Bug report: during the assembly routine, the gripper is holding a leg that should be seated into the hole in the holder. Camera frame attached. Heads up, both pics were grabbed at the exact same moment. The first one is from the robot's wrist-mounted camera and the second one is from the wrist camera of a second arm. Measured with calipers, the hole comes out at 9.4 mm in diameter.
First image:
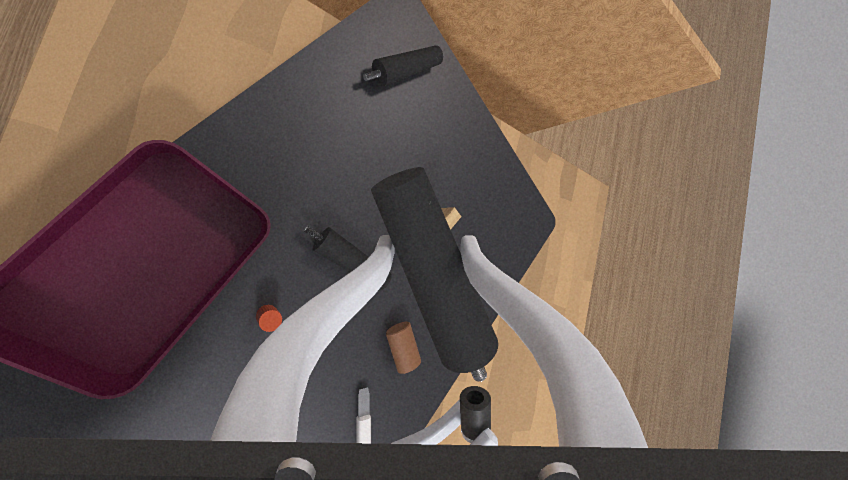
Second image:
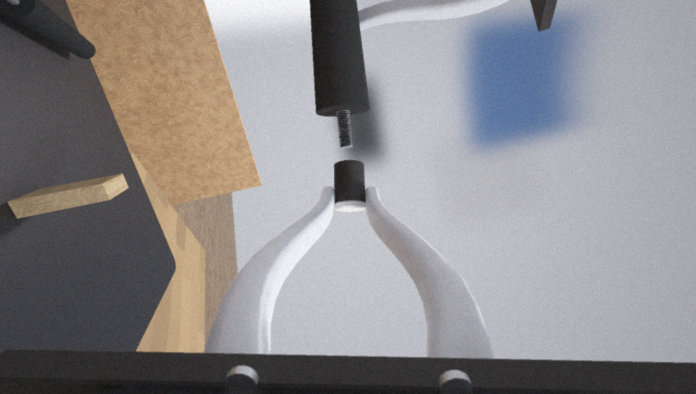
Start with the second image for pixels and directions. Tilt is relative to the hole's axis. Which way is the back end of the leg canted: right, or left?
It's canted left.
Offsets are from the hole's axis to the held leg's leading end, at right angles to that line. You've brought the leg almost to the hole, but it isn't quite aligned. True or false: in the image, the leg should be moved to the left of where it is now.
False
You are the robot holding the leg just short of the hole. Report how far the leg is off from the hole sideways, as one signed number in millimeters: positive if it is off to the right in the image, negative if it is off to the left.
-1 mm
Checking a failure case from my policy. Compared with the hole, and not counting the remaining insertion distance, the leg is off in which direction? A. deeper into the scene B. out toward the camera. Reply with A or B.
A
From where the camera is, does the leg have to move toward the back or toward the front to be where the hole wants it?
front
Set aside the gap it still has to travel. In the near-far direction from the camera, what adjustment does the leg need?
Move it nearer the camera.
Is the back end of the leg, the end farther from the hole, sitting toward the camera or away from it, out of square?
Toward the camera
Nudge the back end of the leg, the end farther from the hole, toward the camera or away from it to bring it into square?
Away from it
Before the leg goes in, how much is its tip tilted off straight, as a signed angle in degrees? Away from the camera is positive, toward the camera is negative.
+16.9°
